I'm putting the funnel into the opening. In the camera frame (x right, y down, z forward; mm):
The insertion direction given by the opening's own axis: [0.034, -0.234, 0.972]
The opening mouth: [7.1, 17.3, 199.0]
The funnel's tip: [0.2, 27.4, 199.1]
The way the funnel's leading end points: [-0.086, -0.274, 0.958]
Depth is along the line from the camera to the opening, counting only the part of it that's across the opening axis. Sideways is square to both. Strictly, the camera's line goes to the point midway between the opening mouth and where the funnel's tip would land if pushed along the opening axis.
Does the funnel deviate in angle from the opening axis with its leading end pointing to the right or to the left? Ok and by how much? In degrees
7° left

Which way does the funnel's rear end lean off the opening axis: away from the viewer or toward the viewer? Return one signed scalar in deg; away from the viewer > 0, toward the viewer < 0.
2

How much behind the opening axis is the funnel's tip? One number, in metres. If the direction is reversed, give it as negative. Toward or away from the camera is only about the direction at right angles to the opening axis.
0.0101

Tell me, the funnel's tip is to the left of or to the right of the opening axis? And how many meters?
0.0064 m left
